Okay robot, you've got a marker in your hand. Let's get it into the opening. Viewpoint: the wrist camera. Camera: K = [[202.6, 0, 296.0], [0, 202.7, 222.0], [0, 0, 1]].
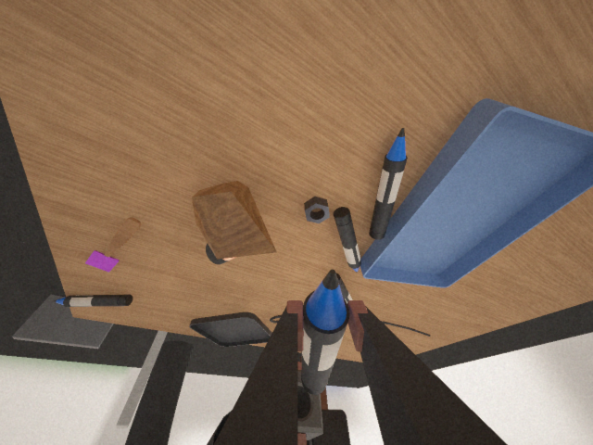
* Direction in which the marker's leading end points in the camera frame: [0.01, 0.77, 0.64]
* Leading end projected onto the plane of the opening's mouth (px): (301, 388)
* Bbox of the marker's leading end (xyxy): [302, 364, 325, 393]
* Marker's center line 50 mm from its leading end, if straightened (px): (348, 349)
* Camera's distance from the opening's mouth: 20.4 cm

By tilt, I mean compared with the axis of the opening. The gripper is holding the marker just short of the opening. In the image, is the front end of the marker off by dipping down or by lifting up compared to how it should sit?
up
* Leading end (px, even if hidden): (314, 378)

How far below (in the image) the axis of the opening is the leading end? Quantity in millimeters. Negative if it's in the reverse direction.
-7

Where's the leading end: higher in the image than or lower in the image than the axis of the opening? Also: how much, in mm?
Higher, 7 mm
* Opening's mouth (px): (300, 400)

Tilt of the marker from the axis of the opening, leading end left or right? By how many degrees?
Right, 21°

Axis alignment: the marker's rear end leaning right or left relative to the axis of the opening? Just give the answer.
Left
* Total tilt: 22°
